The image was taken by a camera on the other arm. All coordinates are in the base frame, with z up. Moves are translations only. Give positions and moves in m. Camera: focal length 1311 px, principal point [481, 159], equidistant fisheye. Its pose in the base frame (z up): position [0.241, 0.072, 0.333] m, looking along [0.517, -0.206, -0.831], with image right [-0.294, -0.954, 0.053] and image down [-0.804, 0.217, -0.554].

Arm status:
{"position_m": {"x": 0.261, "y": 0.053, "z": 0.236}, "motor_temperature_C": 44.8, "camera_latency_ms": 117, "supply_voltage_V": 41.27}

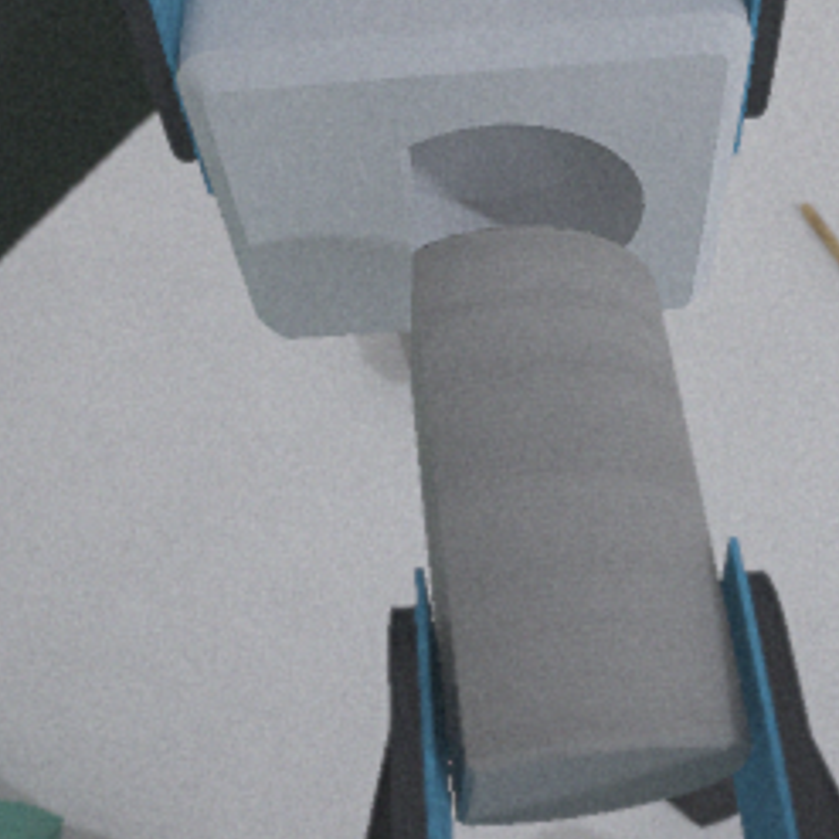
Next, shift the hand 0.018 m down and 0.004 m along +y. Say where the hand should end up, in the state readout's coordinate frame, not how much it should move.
{"x": 0.261, "y": 0.057, "z": 0.218}
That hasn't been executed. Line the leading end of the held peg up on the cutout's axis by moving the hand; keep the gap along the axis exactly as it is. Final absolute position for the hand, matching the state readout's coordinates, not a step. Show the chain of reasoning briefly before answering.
Now at {"x": 0.261, "y": 0.053, "z": 0.236}
Move by {"x": 0.000, "y": -0.001, "z": -0.003}
x: 0.261 + 0.000 = 0.261
y: 0.053 - 0.001 = 0.052
z: 0.236 - 0.003 = 0.233
=> {"x": 0.261, "y": 0.052, "z": 0.233}
